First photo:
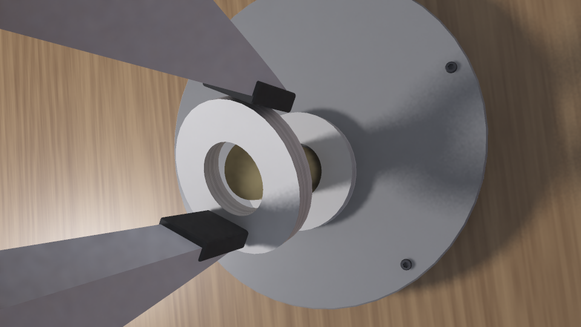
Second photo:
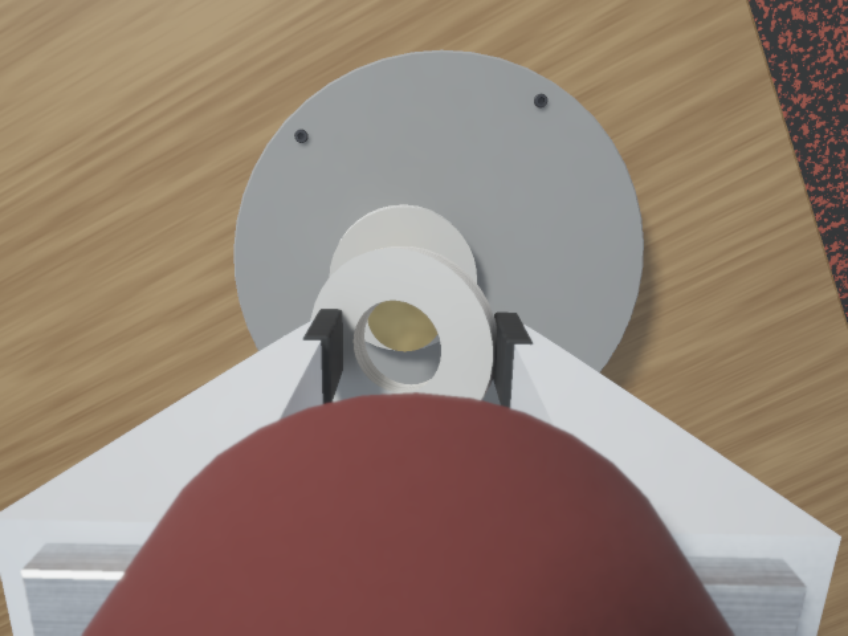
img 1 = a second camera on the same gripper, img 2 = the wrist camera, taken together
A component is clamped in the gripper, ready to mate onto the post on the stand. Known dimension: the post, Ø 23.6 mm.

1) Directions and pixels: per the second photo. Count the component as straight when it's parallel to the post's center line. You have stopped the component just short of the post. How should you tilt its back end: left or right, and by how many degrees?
Right, 22°

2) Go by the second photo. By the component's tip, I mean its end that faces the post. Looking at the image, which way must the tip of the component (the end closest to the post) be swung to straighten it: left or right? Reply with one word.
left

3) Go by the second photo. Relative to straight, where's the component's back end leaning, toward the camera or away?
It's leaning toward the camera.

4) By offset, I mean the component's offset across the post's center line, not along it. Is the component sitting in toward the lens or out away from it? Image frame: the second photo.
out
